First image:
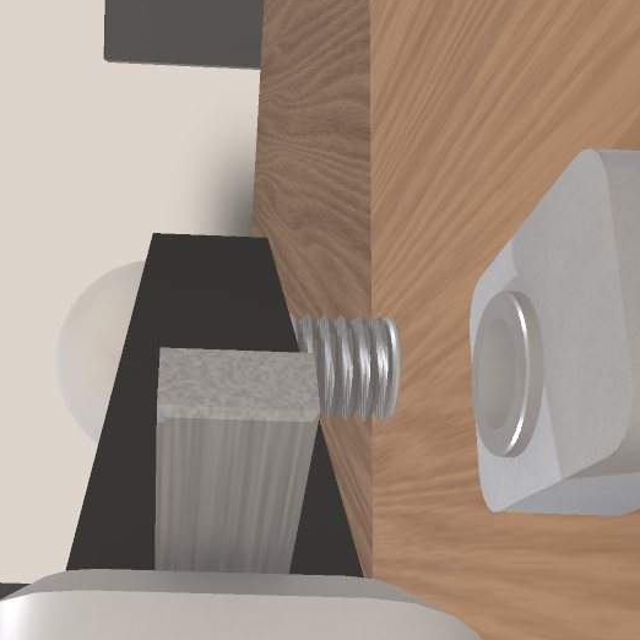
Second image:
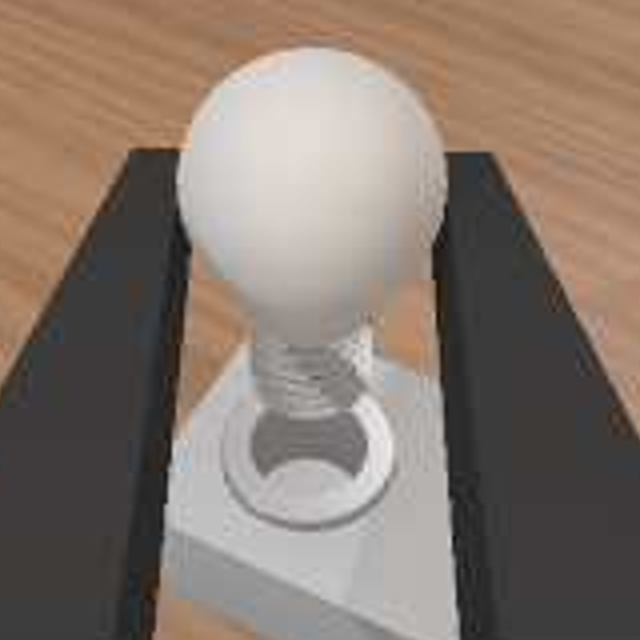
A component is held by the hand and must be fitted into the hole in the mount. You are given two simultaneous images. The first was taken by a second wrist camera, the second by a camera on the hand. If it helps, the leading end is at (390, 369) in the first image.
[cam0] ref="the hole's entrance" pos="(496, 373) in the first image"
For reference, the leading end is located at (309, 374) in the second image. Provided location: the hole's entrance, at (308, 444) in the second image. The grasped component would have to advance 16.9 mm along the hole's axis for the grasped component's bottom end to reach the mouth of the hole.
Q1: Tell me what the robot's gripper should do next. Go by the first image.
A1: It's lined up and straight, so guide it straight in.
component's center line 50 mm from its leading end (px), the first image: (72, 358)
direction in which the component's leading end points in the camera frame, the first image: [1.00, 0.04, 0.03]
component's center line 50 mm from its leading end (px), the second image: (313, 95)
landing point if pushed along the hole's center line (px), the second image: (308, 444)
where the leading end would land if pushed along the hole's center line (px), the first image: (496, 373)
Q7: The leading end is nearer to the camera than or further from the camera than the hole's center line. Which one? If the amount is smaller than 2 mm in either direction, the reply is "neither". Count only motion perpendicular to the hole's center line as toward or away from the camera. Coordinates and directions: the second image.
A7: neither
